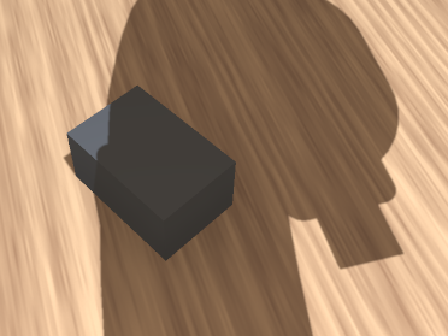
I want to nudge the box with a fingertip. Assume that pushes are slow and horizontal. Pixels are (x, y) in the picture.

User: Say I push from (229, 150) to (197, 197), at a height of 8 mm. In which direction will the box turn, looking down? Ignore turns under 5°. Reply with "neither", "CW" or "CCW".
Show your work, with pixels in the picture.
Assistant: In the picture, it goes mostly down.
The center of mass is at (151, 169). Projected to the push's height, it's at (151, 180).
The push's line passes right of the center of mass.
Pushing down, right of the center of mass, turns it clockwise.
Answer: CW
